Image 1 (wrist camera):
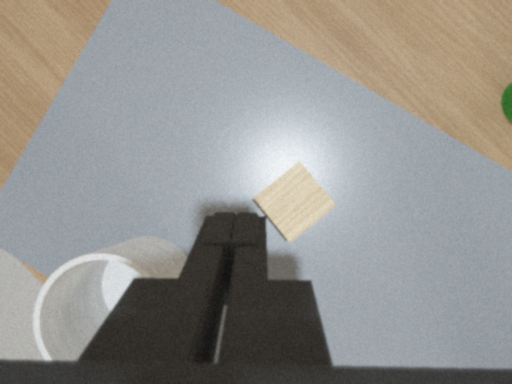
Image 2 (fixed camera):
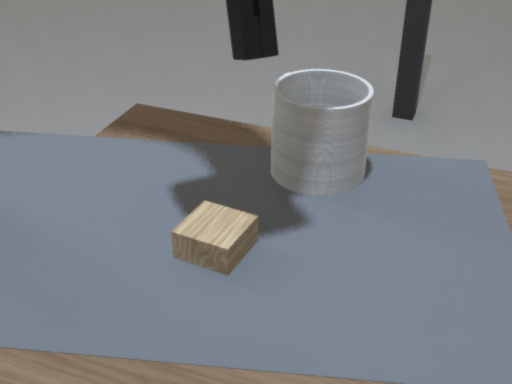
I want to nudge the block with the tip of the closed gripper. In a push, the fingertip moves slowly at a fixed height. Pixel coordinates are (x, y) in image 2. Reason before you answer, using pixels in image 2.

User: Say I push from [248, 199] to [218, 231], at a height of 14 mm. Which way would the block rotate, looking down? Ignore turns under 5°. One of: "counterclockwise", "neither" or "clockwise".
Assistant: Center of mass: [215, 236]
The line of the push goes through the center of mass.
That leaves almost no lever to turn it.
Answer: neither
